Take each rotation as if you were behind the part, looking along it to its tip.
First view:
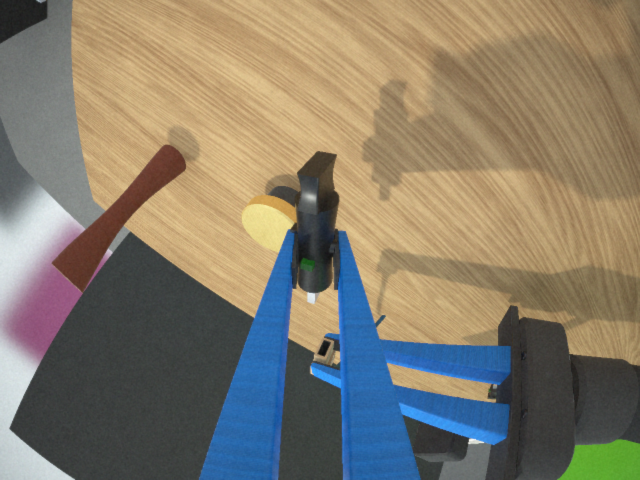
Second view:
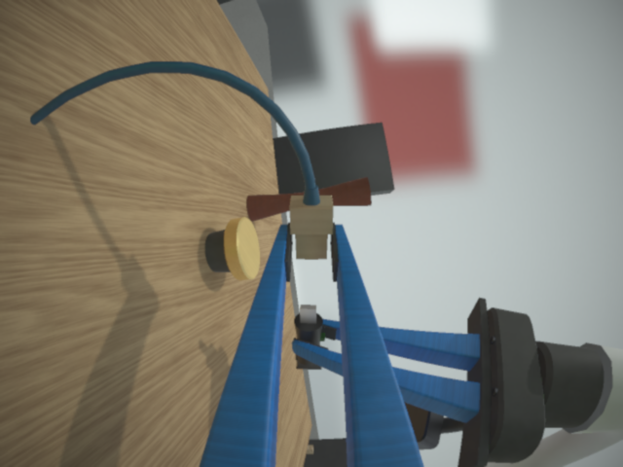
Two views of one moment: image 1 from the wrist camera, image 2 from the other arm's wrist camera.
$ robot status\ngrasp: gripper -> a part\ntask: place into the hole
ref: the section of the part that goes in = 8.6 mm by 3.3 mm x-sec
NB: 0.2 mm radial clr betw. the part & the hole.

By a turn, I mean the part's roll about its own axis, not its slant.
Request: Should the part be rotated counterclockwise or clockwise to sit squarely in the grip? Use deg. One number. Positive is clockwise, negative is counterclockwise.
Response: -19
